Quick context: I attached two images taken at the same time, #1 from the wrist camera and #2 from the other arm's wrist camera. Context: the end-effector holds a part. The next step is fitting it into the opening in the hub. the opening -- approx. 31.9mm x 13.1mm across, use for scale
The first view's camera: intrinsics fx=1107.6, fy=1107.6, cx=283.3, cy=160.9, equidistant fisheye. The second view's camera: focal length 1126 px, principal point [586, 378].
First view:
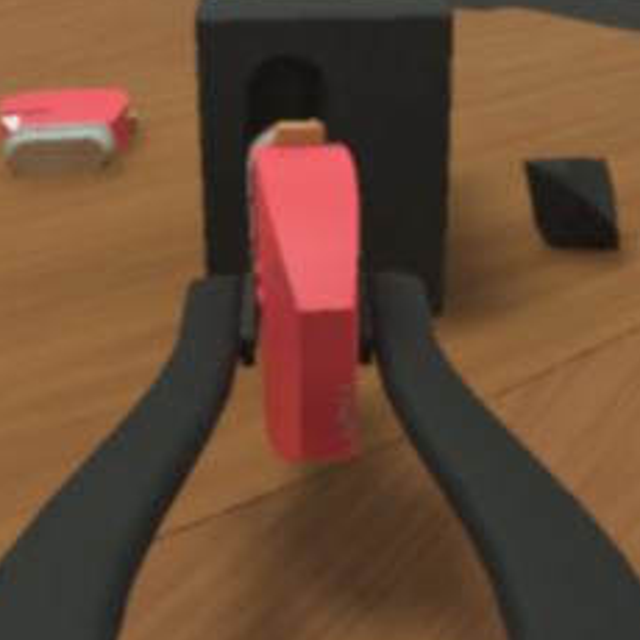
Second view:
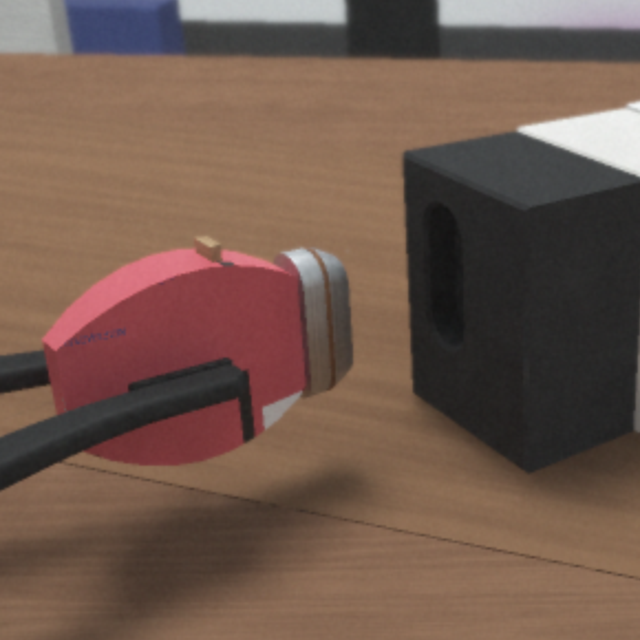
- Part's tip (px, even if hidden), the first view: [285, 209]
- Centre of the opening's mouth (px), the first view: [287, 147]
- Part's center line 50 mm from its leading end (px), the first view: [321, 362]
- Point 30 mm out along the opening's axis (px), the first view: [290, 209]
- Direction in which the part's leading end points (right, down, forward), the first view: [-0.08, -0.31, 0.95]
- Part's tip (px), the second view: [338, 314]
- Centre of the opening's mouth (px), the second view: [443, 278]
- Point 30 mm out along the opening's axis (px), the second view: [316, 312]
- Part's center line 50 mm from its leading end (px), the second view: [90, 385]
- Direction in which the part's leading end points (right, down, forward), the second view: [0.72, -0.28, 0.63]
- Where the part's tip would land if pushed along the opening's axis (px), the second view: [441, 286]
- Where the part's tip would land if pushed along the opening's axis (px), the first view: [283, 158]
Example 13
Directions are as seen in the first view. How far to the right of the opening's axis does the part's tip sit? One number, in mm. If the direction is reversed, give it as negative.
-0.8
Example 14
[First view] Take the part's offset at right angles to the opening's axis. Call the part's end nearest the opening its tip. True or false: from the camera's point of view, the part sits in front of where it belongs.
False
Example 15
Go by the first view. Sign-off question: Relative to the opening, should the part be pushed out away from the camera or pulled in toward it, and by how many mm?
In toward the camera, 2.0 mm
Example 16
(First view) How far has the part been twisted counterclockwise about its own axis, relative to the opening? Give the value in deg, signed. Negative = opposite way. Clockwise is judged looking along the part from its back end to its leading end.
0
